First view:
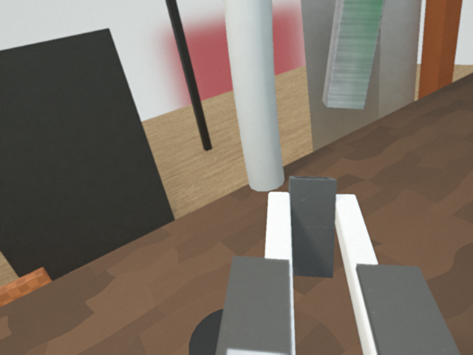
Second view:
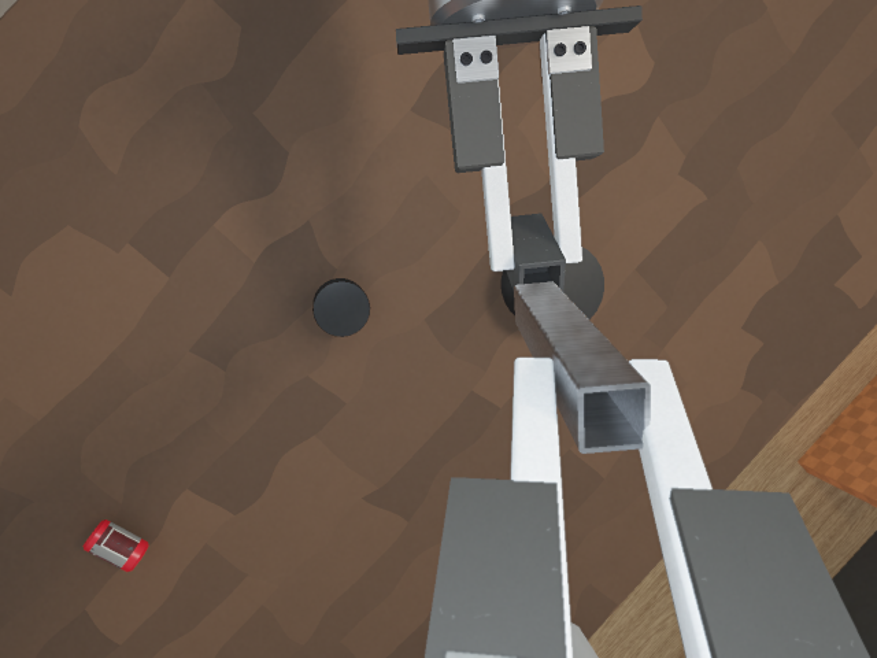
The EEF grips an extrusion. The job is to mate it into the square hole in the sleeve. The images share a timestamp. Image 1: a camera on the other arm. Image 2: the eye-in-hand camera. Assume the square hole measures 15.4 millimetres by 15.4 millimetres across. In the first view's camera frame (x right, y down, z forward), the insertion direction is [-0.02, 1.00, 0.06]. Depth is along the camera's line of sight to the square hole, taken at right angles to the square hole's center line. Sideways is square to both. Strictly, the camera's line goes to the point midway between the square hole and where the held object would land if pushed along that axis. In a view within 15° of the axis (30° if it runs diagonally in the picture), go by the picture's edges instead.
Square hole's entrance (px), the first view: (311, 177)
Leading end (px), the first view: (342, 104)
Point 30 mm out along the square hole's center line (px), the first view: (313, 112)
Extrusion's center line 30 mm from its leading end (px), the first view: (355, 24)
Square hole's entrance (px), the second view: (541, 282)
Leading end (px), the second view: (535, 303)
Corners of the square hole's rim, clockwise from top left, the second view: (524, 269), (560, 265), (558, 295), (523, 299)
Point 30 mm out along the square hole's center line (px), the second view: (560, 325)
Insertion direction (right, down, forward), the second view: [-0.09, -0.60, 0.80]
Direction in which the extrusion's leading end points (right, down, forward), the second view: [-0.01, -0.29, 0.96]
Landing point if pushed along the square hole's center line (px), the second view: (517, 259)
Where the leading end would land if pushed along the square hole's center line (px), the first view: (339, 179)
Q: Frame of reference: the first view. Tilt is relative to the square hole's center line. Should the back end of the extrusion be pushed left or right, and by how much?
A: Left, 5.9°
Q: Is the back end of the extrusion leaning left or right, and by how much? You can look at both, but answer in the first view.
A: Right, 5.9°
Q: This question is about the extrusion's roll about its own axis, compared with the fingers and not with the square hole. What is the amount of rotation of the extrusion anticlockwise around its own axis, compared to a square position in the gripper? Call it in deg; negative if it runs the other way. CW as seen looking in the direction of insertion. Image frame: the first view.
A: 3.2
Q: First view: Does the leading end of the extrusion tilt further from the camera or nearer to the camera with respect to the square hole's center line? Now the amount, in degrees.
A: Further, 20.0°
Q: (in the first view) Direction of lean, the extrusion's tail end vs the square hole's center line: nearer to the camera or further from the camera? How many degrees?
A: Nearer, 20.0°
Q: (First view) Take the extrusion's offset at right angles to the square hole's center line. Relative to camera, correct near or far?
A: Far
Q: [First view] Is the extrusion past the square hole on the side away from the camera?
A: No
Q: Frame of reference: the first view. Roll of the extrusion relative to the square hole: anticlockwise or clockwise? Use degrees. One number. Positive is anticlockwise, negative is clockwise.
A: 0.0
